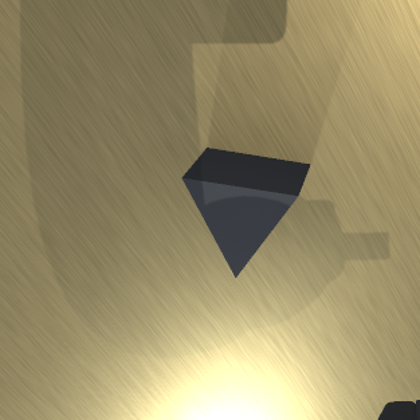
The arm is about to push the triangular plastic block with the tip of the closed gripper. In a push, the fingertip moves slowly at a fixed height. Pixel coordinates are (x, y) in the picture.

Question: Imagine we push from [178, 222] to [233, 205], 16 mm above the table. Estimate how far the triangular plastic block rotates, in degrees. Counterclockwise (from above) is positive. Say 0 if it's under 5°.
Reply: 0
